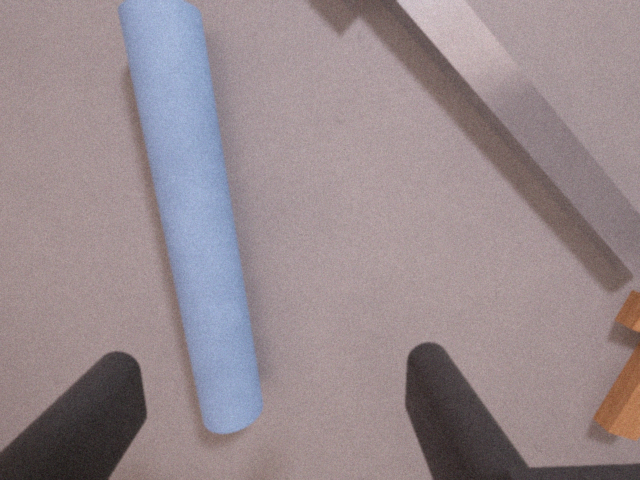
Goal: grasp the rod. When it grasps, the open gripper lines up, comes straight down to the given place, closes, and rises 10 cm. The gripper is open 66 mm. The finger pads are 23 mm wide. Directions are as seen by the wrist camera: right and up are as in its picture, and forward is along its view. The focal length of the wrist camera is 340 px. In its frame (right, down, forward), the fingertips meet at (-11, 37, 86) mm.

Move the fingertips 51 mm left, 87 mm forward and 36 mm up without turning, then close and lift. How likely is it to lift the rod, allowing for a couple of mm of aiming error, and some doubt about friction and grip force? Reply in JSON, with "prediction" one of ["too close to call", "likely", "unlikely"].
{"prediction": "too close to call"}
